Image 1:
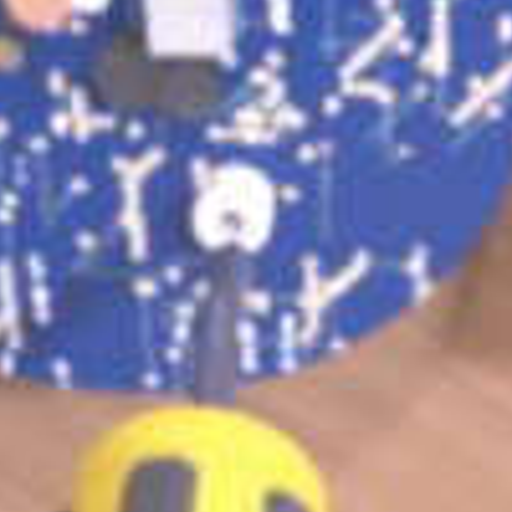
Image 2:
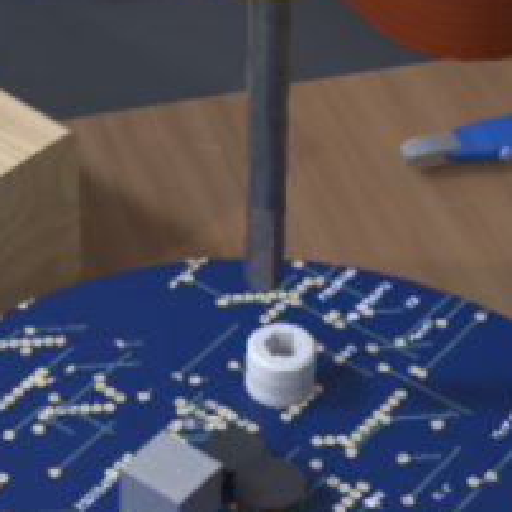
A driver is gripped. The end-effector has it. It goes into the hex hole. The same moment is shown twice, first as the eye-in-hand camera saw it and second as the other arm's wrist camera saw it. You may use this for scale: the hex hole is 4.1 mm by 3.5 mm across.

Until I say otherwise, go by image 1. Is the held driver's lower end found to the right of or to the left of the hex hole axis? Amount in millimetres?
0.8 mm right
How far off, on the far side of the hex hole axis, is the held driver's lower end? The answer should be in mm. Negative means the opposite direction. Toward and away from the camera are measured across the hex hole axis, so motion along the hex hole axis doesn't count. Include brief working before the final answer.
Image 1: tip at [231, 253], hex hole at [230, 225]
Image 2: tip at [264, 282], hex hole at [282, 344]
Let g be the gap along the axis, d the offset away from image 1's camera, and s the offset to the right in image 1
s ≈ 0.8 mm
In image 1 it looks 2.4 mm out along the axis: 0.49 g + 0.87 d = 2.4
In image 2 it looks 6.0 mm out along the axis: 0.73 g + 0.44 d + 0.52 s = 6.0
Solving: g = 9.1 mm, d = -2.3 mm
=> -2.3
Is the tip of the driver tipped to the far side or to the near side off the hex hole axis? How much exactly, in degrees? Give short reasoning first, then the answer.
Tip at [231, 253]
30 mm back along its center line: [206, 447]
If it were straight, that would be at [182, 437]
The difference has a component of 3.5 px to the far side
At about 10.13 px/mm, that's 3.5 / 10.13 = 0.3 mm
Its rear end leans asin(0.3 / 30) = 1° that way, so its tip points to the near side
=> 1 degree to the near side
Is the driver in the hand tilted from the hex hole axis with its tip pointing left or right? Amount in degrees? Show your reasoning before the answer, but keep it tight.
Tip at [231, 253]
30 mm back along its center line: [206, 447]
If it were straight, that would be at [182, 437]
The difference has a component of 26.2 px right
At about 12.71 px/mm, that's 26.2 / 12.71 = 2.1 mm
Its rear end leans asin(2.1 / 30) = 4° that way, so its tip points left
=> 4 degrees left
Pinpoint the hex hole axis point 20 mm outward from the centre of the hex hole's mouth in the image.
[200, 333]
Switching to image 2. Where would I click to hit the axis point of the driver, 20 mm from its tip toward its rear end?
[268, 109]
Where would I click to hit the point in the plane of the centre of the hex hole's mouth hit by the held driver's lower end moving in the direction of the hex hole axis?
[259, 349]
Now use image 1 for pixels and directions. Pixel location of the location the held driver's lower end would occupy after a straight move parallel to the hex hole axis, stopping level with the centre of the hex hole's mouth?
[243, 207]
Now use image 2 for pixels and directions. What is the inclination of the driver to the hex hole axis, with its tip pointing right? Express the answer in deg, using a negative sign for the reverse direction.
2
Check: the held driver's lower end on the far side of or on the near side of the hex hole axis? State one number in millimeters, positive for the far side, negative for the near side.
-0.9
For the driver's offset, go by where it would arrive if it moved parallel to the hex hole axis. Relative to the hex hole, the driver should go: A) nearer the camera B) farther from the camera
B
